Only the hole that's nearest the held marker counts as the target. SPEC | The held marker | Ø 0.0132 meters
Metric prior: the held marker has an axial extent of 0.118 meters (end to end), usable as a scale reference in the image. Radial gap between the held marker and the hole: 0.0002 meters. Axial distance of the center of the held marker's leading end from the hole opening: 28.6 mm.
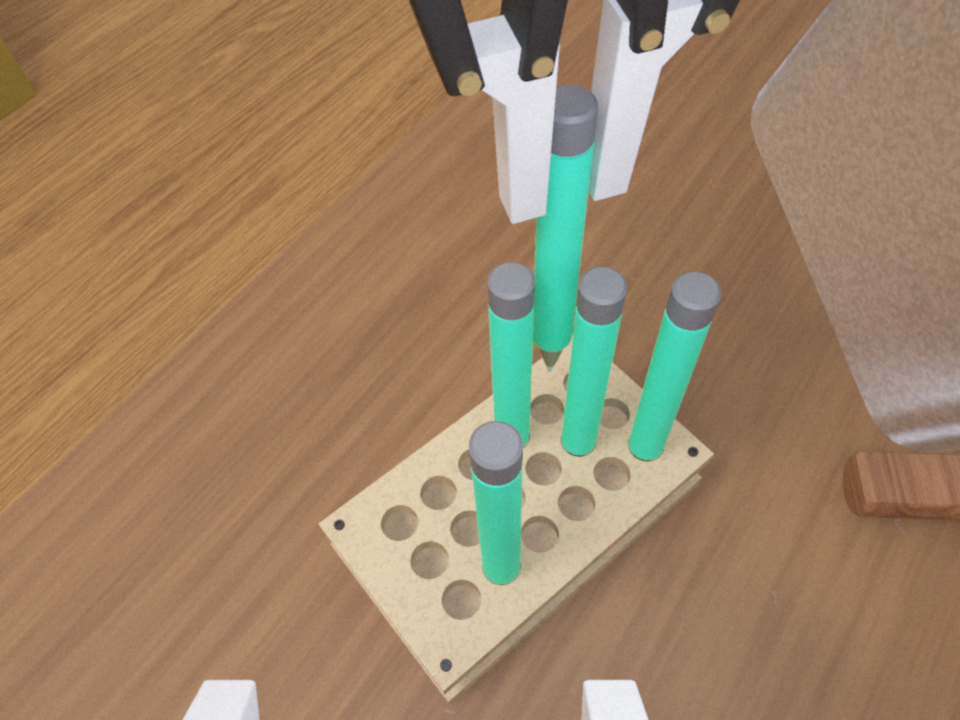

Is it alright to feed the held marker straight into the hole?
Yes. It's lined up and straight, so guide it straight in.

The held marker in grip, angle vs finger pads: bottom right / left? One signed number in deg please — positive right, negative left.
-0.1

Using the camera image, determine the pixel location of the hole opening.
(546, 409)

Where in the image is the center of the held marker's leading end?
(549, 370)

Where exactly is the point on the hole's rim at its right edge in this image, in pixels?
(564, 410)

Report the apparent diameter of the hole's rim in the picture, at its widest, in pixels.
35 px

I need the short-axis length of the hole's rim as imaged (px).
30 px

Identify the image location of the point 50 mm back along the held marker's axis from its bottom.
(555, 284)

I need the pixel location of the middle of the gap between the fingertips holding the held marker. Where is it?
(563, 193)

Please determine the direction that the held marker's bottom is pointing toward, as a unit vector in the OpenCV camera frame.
[0.04, 0.53, 0.84]

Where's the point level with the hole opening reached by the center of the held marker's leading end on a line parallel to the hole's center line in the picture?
(546, 409)
